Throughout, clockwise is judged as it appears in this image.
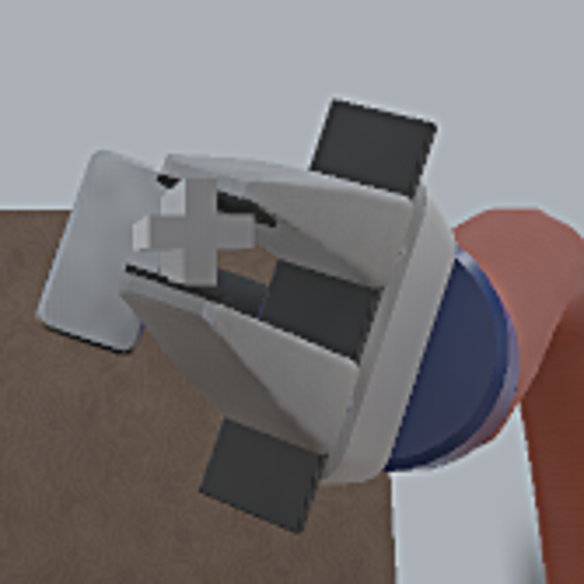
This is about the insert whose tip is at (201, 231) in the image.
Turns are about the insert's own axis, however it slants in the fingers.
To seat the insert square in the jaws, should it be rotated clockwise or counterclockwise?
Clockwise
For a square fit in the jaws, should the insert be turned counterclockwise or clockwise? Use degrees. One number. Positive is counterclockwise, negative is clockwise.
-19
